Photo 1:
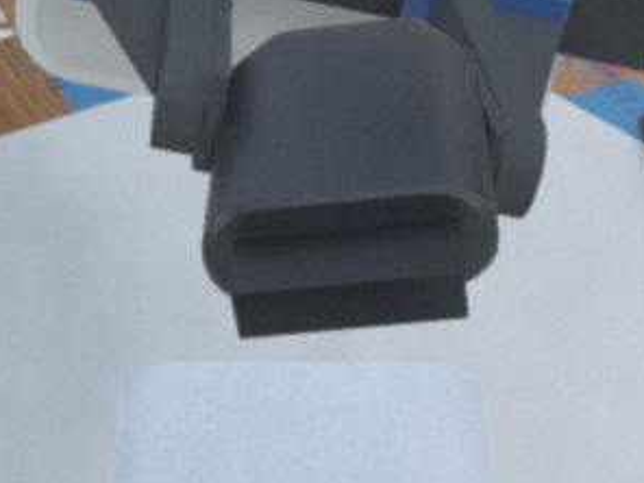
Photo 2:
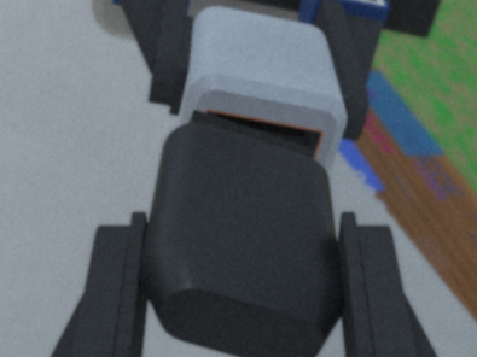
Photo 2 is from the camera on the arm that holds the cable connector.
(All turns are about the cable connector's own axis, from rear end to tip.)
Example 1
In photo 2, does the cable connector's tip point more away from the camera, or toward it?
away
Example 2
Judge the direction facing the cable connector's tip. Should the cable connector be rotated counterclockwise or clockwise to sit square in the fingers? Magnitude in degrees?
21° clockwise
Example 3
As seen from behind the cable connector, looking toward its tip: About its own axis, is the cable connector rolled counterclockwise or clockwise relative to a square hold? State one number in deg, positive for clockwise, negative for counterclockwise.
21
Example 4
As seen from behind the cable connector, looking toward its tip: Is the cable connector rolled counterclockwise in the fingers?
no
